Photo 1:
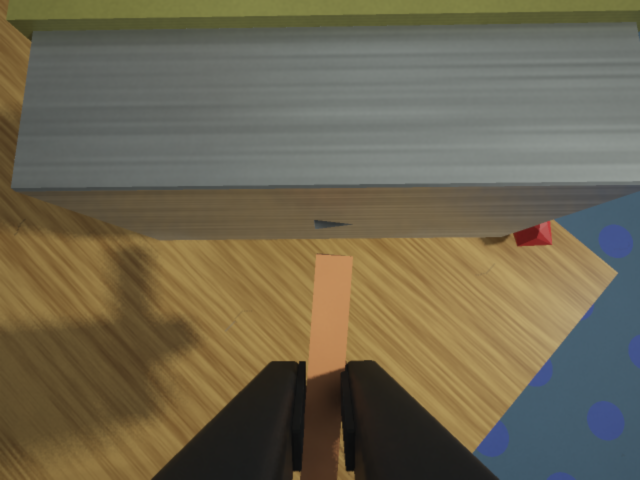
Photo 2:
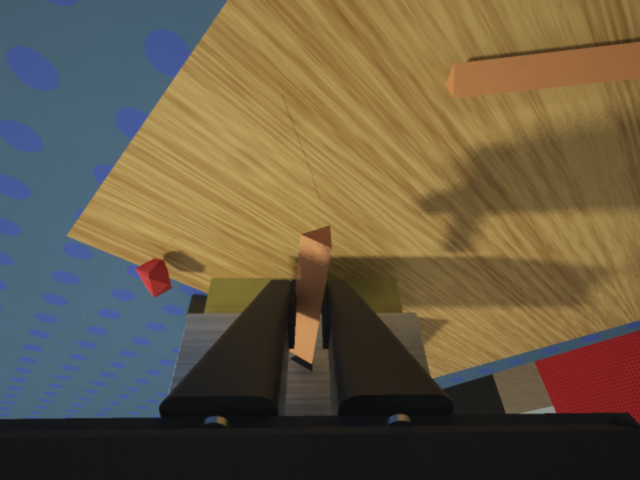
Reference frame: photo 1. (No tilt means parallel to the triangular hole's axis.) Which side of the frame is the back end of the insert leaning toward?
Left
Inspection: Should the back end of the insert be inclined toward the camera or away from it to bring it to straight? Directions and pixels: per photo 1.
The back end should be inclined 9° toward the camera.
